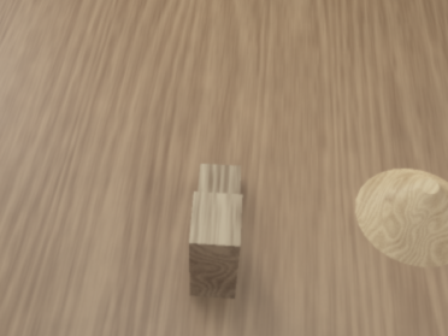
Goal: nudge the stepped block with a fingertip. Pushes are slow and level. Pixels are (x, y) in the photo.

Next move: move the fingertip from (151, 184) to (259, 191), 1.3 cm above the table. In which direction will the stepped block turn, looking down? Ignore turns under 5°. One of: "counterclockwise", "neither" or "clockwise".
clockwise
